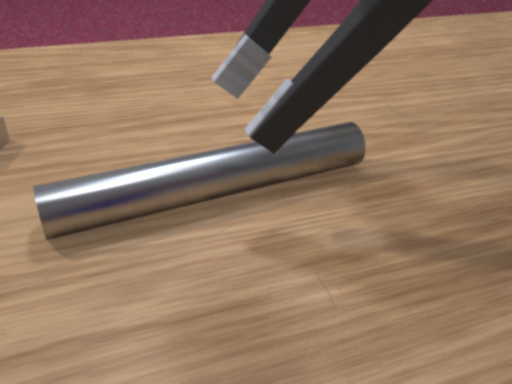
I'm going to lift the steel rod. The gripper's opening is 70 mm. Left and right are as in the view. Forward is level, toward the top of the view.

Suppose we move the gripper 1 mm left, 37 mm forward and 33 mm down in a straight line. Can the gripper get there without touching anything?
No
